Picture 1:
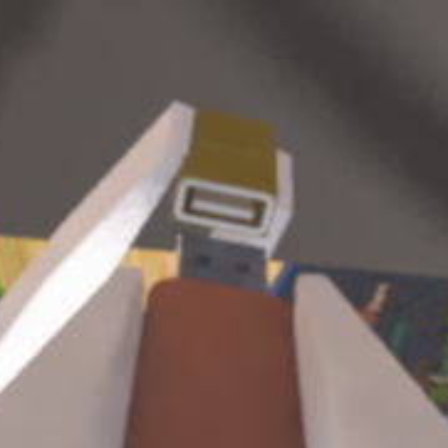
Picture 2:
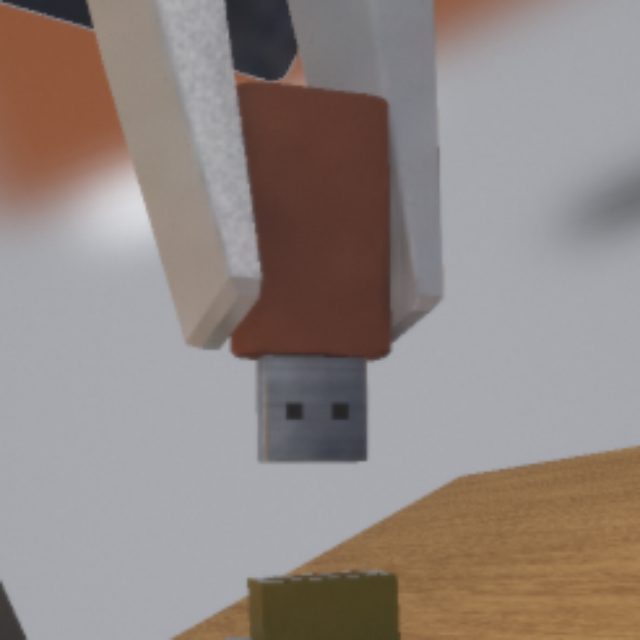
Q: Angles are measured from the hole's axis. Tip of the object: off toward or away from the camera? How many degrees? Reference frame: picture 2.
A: Away, 4°
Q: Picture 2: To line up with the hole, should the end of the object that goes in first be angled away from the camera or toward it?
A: toward
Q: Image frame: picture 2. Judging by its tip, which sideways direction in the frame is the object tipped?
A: Left
